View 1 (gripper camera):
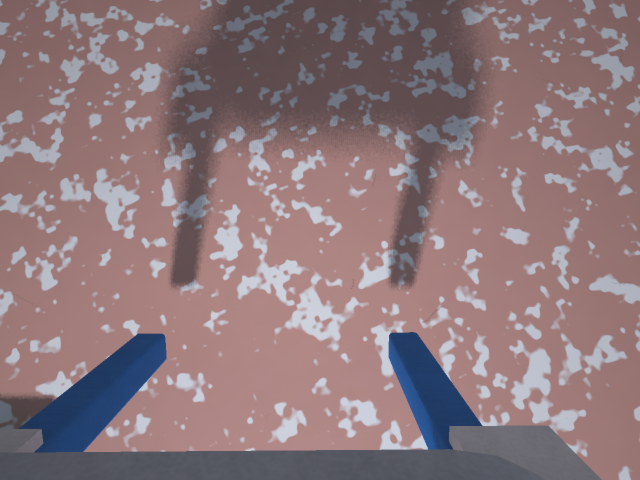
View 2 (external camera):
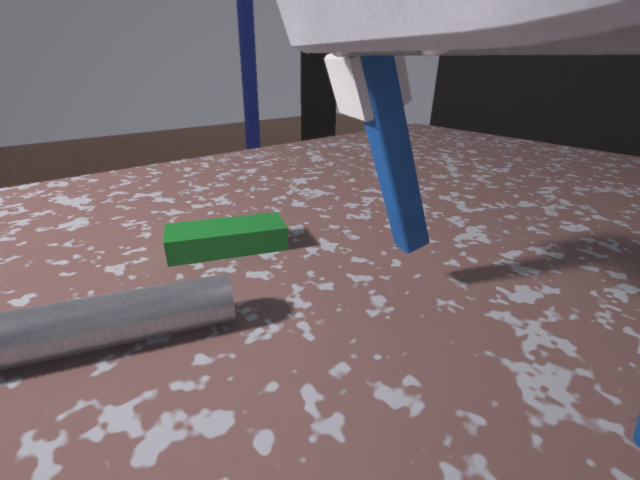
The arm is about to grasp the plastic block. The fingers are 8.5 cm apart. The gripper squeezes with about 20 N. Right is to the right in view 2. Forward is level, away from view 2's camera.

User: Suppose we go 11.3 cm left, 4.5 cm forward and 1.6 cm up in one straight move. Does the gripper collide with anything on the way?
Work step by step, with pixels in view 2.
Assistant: Path of the gripper's tip: (498, 310) to (173, 204)
Height above the table: 2.1 cm to 3.7 cm
Nothing is in the way.
Answer: No.
